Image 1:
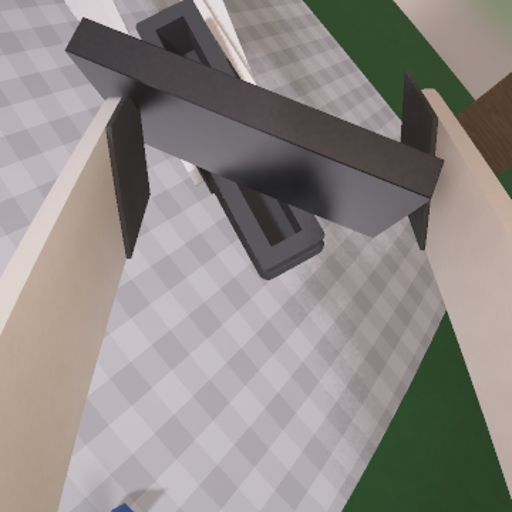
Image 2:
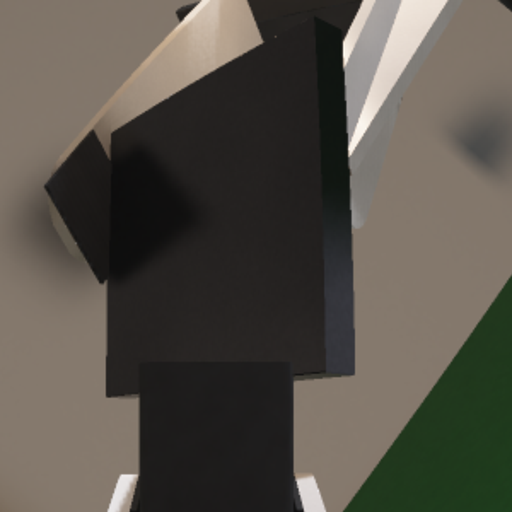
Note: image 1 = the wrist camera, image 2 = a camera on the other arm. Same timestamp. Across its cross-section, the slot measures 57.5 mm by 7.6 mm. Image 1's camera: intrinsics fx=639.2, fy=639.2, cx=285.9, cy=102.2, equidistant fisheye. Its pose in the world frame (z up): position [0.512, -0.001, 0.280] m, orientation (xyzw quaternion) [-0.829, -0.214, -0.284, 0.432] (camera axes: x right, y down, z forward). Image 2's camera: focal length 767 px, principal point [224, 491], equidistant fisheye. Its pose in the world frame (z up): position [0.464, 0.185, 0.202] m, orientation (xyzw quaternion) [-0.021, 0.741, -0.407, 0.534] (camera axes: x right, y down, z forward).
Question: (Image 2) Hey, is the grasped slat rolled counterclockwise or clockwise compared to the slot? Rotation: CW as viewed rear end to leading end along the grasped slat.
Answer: counterclockwise
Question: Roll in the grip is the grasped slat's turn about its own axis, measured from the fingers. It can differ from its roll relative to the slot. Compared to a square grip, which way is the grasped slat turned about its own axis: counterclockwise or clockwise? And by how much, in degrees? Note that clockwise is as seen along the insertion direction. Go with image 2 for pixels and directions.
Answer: clockwise, 24 degrees
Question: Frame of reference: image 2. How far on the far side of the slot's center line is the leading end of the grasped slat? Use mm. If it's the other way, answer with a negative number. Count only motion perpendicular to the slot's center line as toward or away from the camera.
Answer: +14.3
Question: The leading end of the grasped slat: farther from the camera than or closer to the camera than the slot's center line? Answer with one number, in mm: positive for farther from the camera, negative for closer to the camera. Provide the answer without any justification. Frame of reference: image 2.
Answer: +14.3
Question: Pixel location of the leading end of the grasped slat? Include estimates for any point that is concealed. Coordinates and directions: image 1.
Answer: [258, 177]
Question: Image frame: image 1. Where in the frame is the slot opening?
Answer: [224, 125]
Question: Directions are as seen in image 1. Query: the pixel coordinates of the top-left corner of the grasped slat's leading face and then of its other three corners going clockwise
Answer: [149, 117], [382, 213], [373, 238], [137, 140]
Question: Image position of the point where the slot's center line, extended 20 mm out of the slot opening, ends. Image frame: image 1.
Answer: [216, 97]
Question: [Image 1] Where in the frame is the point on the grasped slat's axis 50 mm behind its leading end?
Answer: [247, 109]
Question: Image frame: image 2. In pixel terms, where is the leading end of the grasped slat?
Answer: [210, 387]
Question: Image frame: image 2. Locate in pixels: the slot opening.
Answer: [216, 388]
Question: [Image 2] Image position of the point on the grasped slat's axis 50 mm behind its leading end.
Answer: [210, 99]
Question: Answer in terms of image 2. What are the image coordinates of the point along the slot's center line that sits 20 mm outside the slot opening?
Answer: [215, 250]
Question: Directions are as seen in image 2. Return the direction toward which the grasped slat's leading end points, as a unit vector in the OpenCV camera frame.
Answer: [0.00, 1.00, 0.05]
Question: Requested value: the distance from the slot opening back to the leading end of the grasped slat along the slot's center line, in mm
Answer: 1.4 mm
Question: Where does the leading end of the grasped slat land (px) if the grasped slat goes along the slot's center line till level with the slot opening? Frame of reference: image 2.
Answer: [210, 396]
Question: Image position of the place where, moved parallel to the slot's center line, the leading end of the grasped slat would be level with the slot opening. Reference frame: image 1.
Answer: [258, 178]
